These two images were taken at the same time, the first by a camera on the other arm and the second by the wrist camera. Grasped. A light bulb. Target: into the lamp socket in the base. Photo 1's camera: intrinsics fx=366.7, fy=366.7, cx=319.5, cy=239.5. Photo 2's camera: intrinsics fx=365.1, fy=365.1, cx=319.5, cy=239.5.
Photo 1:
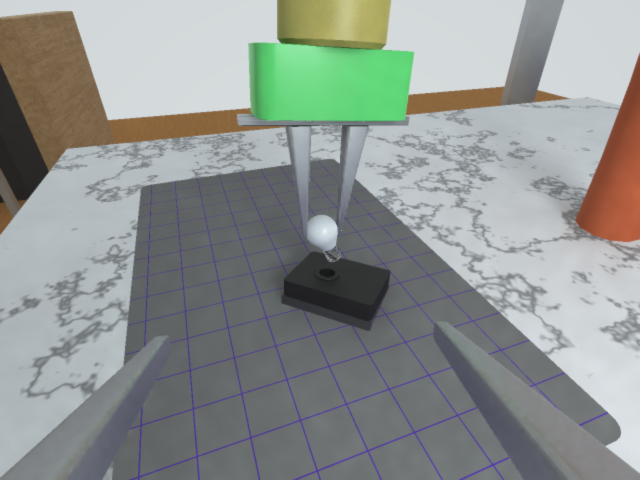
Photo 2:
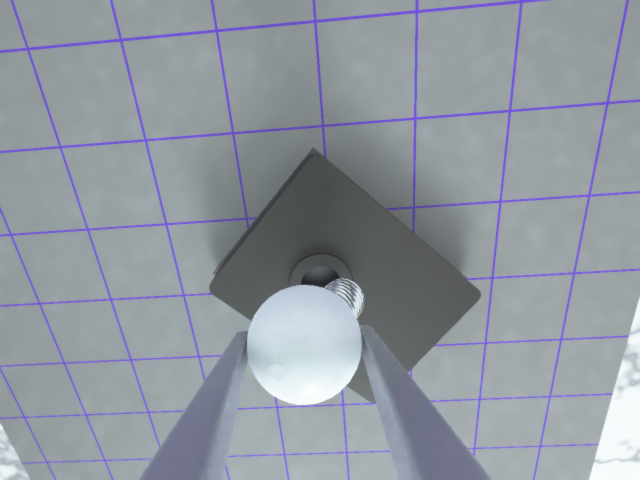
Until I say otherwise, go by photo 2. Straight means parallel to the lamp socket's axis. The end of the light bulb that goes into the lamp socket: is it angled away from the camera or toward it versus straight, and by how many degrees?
Away from the camera, 8°
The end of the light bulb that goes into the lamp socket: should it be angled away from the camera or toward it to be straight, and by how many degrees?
Toward the camera, 8°
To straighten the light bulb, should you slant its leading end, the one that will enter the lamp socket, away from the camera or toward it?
toward
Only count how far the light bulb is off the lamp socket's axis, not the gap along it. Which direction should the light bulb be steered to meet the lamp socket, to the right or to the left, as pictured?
It should be steered to the left.
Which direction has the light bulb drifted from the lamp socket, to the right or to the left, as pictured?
It has drifted to the right.
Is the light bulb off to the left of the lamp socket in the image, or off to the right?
It's off to the right.
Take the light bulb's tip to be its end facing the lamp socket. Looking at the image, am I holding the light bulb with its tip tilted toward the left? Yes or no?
No
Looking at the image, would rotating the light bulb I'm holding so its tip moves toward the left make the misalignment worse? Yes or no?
No
